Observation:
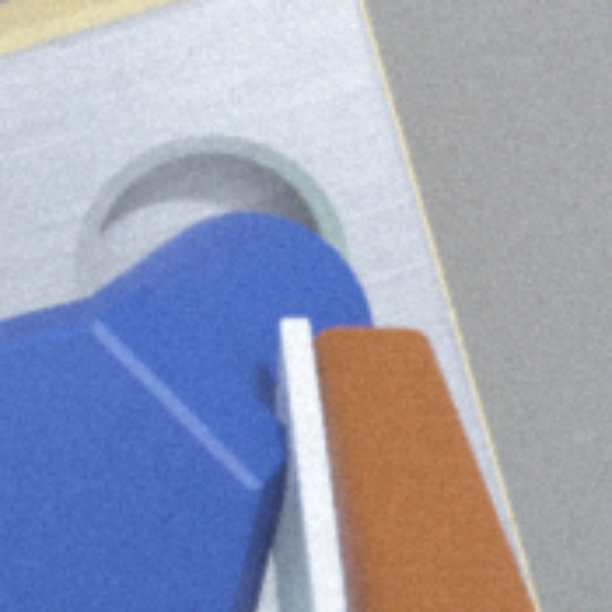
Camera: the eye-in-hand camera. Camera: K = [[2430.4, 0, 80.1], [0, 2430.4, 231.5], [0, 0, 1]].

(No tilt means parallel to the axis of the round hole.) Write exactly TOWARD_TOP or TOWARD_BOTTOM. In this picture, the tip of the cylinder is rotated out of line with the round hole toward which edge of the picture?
TOWARD_TOP

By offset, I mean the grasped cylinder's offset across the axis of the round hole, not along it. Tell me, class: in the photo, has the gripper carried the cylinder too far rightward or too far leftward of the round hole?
It has carried it too far rightward.

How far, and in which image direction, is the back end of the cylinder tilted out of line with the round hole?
18° to the left

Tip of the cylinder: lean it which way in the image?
Left
